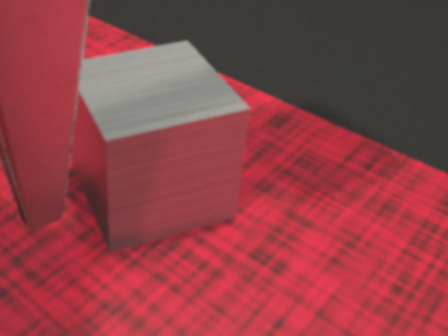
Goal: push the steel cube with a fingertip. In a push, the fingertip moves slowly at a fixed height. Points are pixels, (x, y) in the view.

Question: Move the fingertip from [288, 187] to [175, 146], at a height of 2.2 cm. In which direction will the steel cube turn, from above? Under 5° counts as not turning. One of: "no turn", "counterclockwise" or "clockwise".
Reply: counterclockwise
